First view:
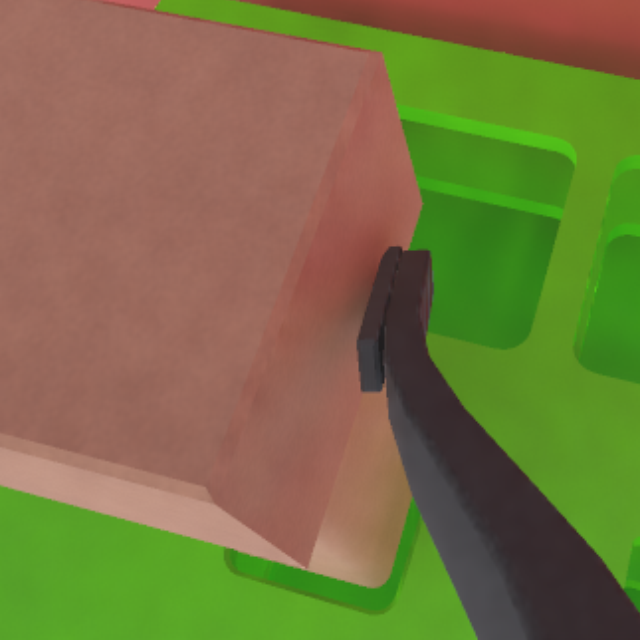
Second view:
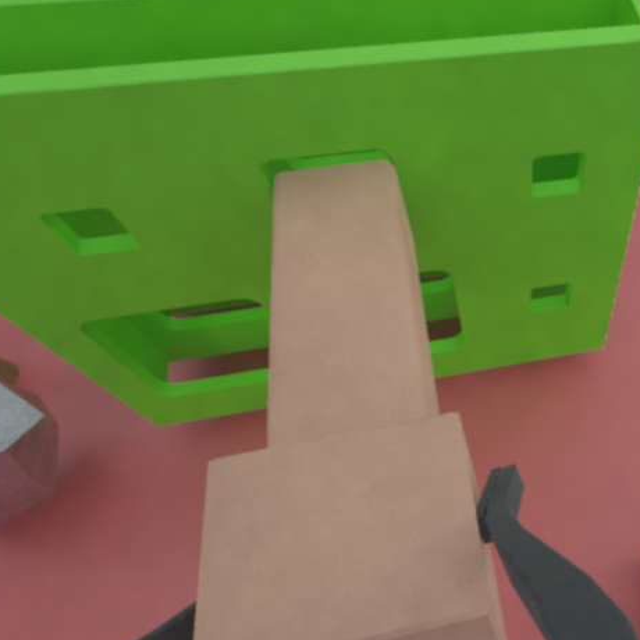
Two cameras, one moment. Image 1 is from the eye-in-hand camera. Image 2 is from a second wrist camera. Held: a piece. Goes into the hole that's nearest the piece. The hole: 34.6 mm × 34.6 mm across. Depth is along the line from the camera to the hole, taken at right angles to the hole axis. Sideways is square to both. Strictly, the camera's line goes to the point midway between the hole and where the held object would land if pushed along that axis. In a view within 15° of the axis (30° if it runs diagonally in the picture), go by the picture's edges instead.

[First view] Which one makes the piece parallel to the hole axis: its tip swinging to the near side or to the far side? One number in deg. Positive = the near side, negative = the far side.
5
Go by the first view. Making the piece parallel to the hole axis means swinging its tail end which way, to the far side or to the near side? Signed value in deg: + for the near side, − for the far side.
-5
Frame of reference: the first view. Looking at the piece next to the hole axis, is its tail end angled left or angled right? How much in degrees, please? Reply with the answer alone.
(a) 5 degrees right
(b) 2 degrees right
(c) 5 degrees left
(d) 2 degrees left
c
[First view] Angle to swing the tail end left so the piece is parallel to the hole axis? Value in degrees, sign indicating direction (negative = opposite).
-5
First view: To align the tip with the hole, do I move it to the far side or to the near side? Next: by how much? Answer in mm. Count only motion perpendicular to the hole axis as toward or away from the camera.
3.1 mm to the near side
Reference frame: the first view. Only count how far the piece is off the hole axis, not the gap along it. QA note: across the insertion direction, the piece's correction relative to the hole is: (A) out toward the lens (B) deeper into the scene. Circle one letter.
A
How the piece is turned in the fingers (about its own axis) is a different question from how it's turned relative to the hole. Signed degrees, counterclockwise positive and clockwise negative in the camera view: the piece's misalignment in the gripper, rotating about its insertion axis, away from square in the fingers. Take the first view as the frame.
-16°
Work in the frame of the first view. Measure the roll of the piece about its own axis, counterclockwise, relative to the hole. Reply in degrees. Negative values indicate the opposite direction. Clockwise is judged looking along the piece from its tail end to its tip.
1
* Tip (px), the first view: (332, 480)
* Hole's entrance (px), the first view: (336, 499)
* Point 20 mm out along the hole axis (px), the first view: (321, 465)
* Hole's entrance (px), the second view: (340, 202)
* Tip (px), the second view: (349, 212)
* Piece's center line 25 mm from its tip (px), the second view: (353, 270)
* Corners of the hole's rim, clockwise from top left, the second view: (257, 164), (386, 150), (407, 232), (300, 247)
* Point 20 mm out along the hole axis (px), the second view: (345, 253)
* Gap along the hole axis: 2.1 mm
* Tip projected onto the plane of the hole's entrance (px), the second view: (348, 207)
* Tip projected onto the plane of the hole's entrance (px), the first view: (333, 484)
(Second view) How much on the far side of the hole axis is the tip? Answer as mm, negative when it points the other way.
2.3
